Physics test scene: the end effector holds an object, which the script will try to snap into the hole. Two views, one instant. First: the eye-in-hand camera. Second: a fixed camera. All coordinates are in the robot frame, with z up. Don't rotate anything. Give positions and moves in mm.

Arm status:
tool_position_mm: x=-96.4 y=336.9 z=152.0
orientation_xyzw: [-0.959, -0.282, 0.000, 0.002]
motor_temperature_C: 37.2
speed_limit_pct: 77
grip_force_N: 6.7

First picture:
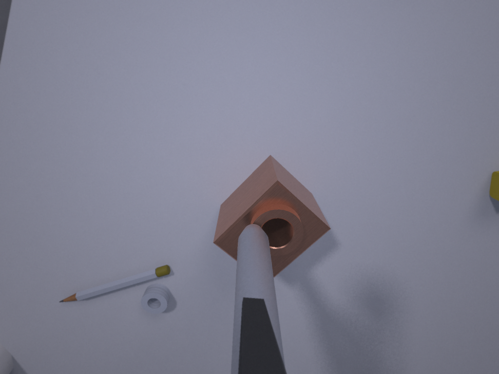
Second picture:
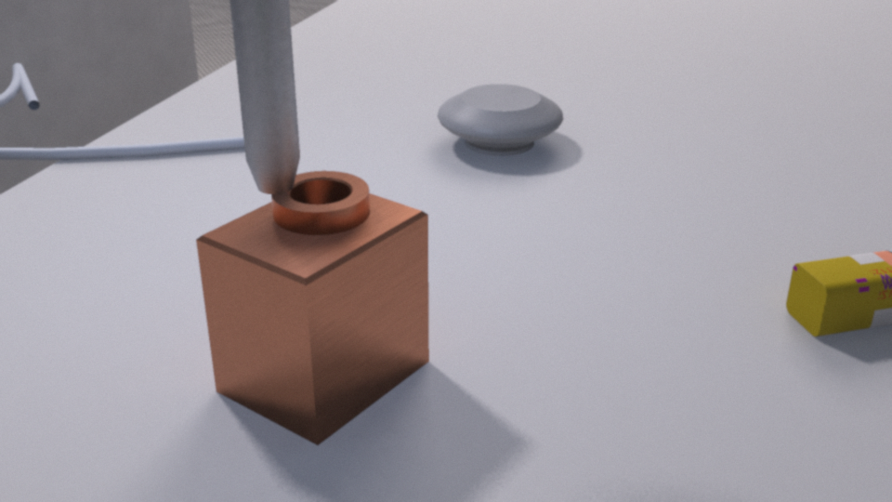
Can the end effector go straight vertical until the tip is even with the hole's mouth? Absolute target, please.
x=-96.4 y=336.9 z=150.5
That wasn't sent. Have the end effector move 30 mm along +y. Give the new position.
x=-96.4 y=366.9 z=152.0
